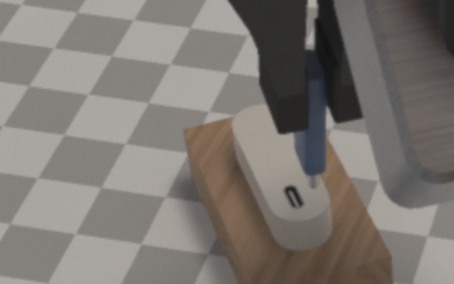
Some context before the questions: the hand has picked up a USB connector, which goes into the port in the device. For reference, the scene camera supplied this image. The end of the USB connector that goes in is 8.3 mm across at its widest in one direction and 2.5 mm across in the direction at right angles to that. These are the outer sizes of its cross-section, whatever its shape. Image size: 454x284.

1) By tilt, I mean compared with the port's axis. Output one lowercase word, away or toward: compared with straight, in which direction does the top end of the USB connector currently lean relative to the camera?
toward

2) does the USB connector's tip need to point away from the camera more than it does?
no

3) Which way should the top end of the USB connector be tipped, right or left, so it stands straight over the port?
It should be tipped left.

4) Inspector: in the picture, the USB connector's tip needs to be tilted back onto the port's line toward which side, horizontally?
Right

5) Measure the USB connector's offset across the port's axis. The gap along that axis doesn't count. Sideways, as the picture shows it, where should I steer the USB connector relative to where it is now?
Further left

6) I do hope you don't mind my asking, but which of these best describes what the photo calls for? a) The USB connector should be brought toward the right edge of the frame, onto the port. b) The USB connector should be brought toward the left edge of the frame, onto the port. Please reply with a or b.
b

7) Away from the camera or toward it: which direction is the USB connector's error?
Toward the camera.
